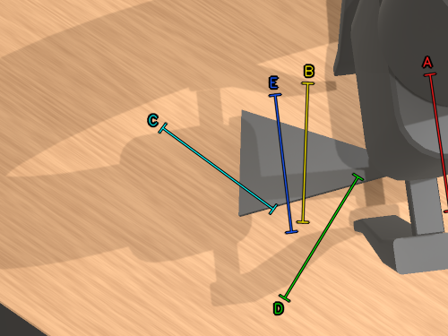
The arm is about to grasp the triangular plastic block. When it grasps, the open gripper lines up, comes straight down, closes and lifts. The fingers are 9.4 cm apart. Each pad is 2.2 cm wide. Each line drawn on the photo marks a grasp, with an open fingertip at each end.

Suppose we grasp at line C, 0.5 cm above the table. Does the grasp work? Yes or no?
No
